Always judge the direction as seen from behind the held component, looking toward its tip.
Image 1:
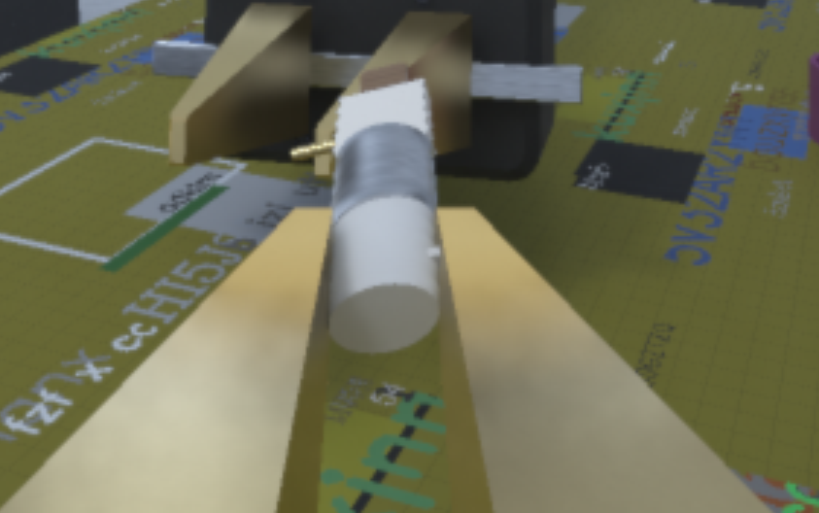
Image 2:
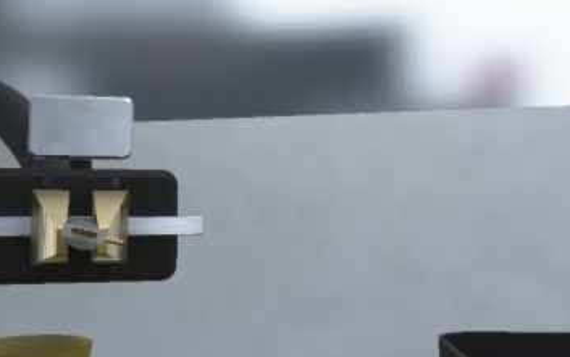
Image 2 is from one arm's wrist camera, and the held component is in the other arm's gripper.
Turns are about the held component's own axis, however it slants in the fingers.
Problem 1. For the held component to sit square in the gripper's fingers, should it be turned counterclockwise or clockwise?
Clockwise

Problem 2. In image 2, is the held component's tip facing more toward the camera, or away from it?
Toward
